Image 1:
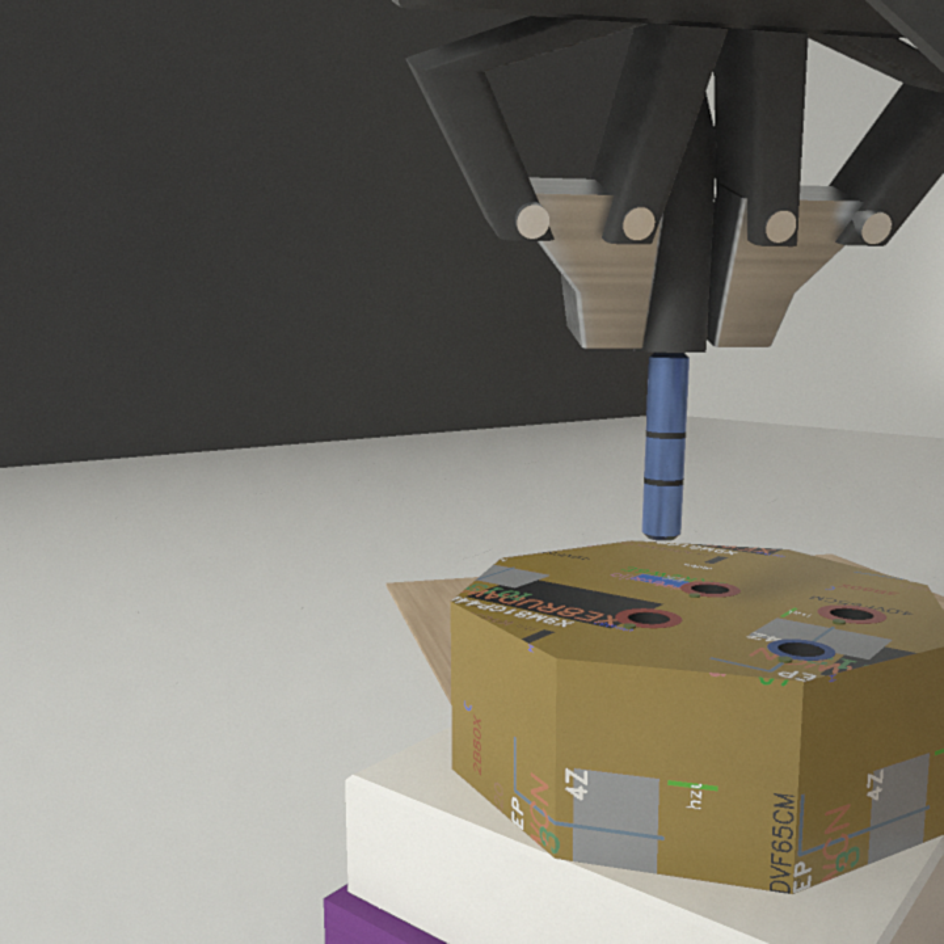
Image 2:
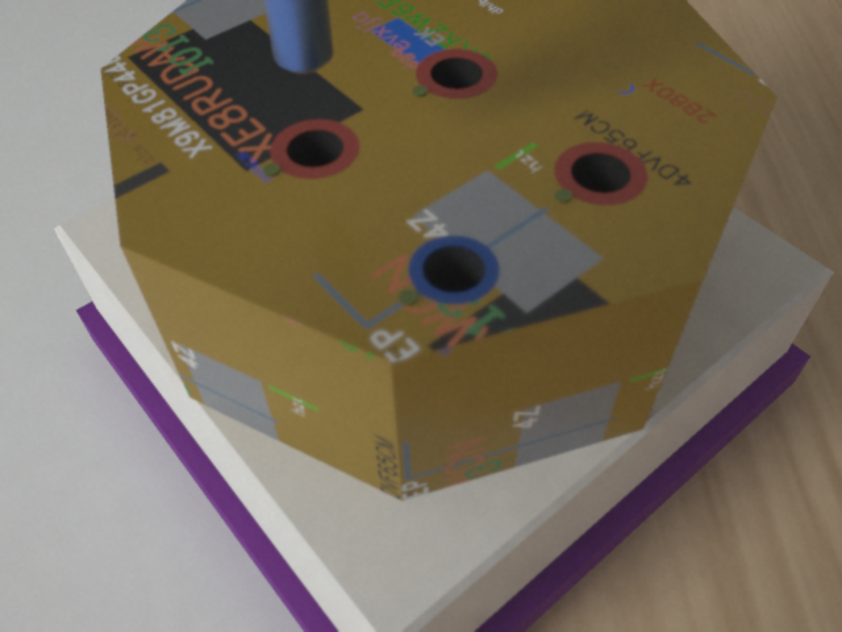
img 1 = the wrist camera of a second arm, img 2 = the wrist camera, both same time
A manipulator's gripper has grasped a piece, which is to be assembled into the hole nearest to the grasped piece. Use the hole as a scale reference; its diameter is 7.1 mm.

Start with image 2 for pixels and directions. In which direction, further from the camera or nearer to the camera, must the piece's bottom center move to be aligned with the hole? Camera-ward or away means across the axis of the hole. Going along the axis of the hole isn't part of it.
further

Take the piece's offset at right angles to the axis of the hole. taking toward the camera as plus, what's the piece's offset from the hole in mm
+2.6 mm

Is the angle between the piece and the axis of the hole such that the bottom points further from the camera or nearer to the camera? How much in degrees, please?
further, 1 degree

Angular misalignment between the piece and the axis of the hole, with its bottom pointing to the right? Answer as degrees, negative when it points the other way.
-1
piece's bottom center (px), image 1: (661, 538)
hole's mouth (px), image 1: (648, 618)
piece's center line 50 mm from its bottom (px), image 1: (675, 220)
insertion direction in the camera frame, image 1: [0.00, 0.99, 0.16]
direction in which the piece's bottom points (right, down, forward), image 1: [-0.02, 0.99, 0.16]
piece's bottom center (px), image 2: (304, 60)
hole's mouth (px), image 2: (315, 148)
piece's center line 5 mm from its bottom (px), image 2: (299, 18)
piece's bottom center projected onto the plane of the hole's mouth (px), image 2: (320, 162)
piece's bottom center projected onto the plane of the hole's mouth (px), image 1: (658, 622)
